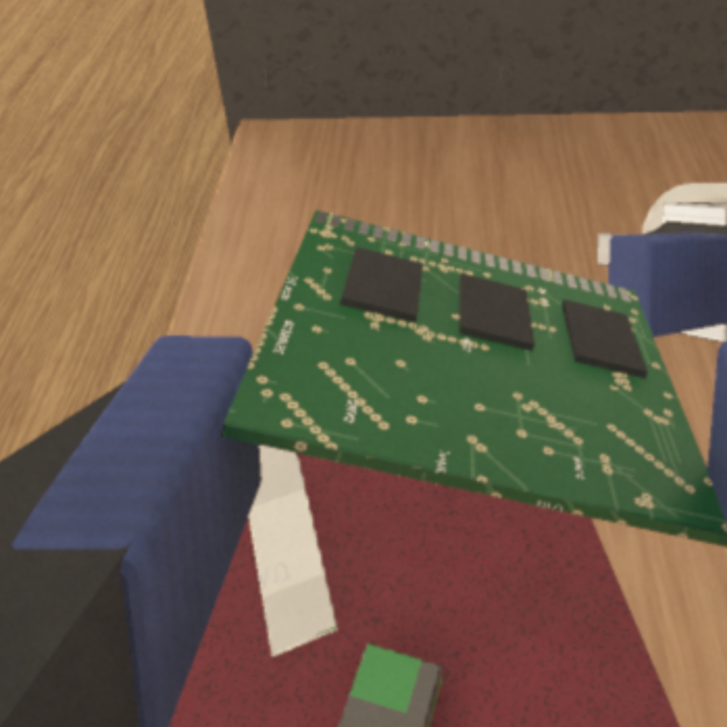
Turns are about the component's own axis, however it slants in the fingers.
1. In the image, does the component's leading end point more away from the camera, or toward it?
away
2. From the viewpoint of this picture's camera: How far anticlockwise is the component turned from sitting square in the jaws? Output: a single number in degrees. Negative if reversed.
-16.1
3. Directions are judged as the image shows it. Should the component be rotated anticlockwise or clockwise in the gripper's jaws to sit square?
anticlockwise
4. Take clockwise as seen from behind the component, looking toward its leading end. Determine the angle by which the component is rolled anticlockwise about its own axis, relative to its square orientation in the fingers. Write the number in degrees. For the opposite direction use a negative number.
-16.1
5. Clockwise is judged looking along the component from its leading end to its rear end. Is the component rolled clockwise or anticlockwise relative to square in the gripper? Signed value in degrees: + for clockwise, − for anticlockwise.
-16.1
